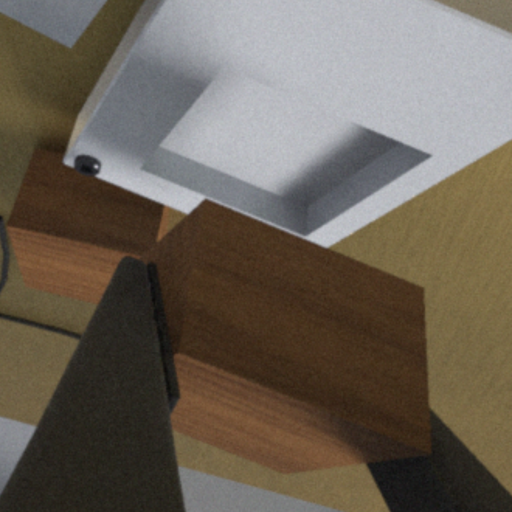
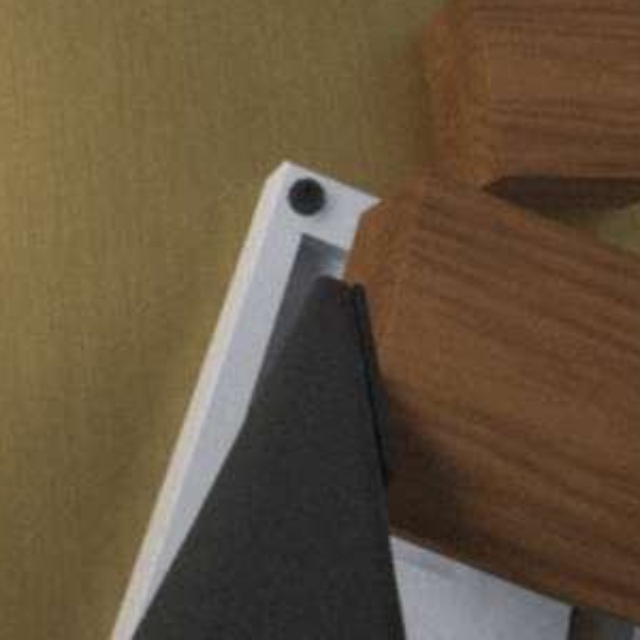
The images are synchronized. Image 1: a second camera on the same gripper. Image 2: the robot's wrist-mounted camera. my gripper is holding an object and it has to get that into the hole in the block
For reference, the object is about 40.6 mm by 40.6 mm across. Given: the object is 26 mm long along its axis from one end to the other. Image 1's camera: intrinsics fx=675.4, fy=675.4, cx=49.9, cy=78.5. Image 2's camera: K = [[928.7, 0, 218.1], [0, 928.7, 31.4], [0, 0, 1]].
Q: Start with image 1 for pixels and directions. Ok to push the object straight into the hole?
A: Yes. It's lined up and straight, so slide it straight in.
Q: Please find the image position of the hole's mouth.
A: (269, 163)
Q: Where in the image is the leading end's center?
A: (255, 279)
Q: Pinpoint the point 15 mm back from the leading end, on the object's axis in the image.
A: (246, 356)
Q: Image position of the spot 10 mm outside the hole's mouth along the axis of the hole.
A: (265, 202)
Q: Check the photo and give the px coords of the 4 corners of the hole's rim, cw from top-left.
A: (223, 68), (433, 155), (305, 237), (139, 169)
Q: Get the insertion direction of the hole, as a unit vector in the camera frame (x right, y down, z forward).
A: [0.29, -0.75, 0.60]
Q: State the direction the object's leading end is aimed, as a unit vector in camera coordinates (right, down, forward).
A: [0.29, -0.75, 0.60]
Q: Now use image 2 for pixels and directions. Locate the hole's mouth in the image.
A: (383, 400)
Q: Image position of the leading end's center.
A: (452, 395)
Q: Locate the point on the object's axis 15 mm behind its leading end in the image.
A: (501, 391)
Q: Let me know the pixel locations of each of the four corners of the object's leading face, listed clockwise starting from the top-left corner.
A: (360, 213), (601, 311), (556, 601), (280, 492)
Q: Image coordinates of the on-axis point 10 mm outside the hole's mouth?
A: (405, 398)
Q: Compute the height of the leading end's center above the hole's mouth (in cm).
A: 2.74 cm
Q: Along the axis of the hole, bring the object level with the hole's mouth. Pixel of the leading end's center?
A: (385, 401)
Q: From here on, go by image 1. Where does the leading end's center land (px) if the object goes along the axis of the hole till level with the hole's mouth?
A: (268, 162)
